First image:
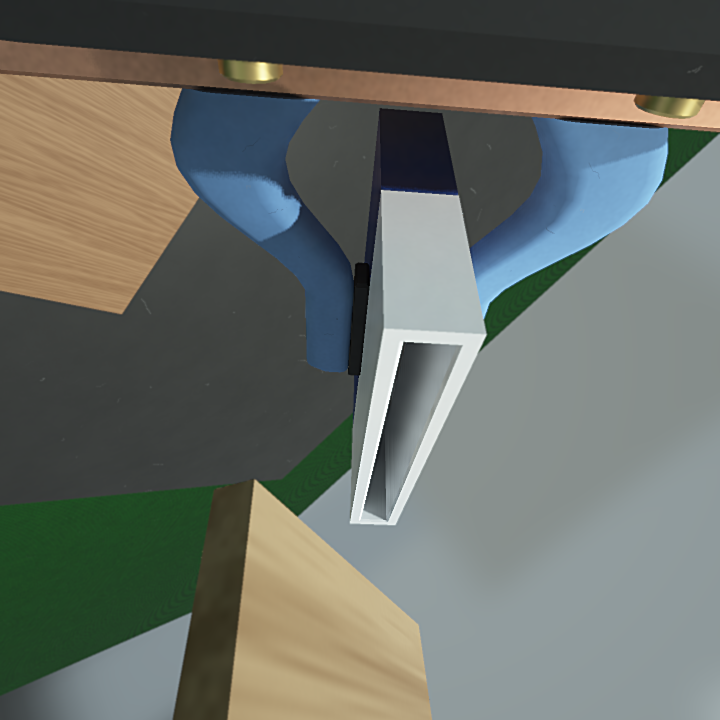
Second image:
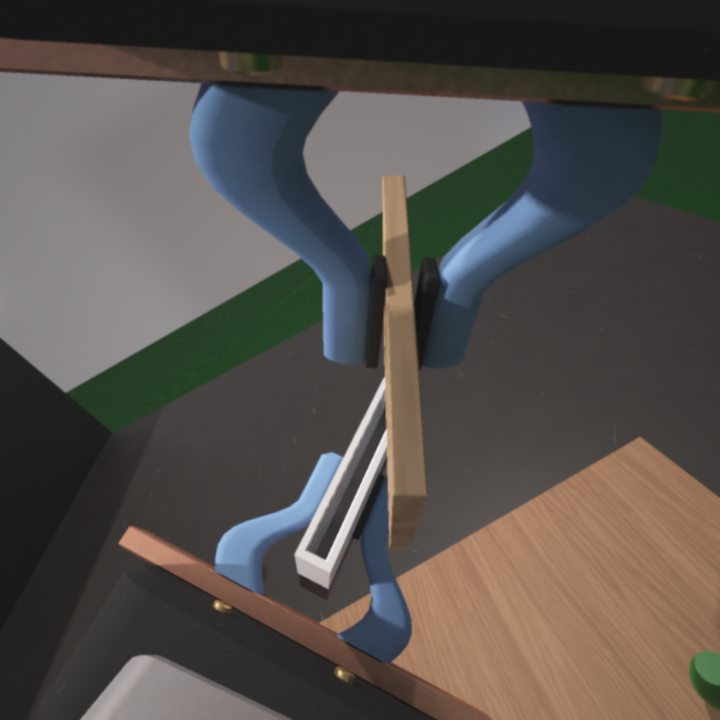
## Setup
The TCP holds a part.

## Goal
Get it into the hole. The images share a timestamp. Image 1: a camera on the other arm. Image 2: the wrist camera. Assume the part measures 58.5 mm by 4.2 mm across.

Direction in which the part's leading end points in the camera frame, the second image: [0.05, 0.51, 0.86]
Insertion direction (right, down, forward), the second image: [-0.08, 0.59, 0.80]
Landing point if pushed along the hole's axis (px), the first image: [353, 470]
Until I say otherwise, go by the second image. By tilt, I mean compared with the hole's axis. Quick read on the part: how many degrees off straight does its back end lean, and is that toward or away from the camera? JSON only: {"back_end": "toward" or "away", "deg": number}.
{"back_end": "toward", "deg": 8}
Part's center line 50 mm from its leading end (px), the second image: [399, 311]
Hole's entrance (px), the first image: [391, 465]
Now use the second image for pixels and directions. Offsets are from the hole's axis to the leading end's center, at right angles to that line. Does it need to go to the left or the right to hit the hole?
left
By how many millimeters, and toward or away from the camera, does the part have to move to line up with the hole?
1.7 mm toward the camera.
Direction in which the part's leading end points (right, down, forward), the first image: [-0.07, -0.71, 0.70]
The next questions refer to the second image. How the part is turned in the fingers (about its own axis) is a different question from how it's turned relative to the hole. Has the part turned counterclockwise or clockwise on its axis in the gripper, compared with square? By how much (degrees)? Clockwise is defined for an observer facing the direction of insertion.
Counterclockwise, 1°
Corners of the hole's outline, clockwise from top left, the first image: [403, 344], [458, 347], [386, 521], [360, 520]
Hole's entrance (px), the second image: [364, 453]
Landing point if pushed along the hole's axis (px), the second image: [387, 453]
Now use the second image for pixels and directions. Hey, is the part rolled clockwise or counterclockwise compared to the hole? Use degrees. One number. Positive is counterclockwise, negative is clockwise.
24
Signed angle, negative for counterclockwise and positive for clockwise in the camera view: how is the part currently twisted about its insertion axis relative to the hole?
-24°
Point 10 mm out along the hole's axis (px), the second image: [368, 437]
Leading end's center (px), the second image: [394, 428]
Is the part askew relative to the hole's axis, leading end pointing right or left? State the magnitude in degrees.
Right, 6°
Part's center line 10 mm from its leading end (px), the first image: [354, 666]
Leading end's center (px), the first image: [350, 578]
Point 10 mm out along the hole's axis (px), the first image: [393, 533]
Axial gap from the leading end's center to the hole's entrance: 15.3 mm
